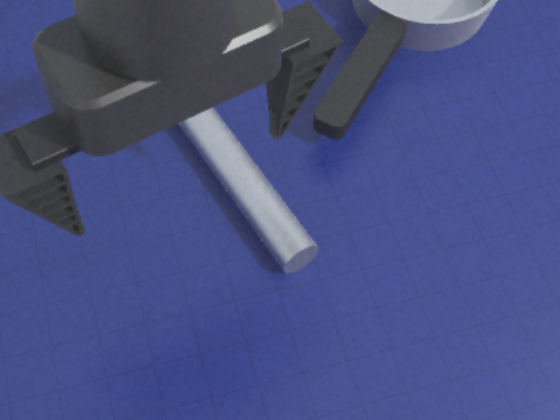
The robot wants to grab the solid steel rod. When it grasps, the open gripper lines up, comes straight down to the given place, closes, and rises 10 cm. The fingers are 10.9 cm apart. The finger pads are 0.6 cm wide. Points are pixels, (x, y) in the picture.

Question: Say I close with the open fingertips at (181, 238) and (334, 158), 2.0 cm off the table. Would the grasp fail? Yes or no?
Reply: Yes
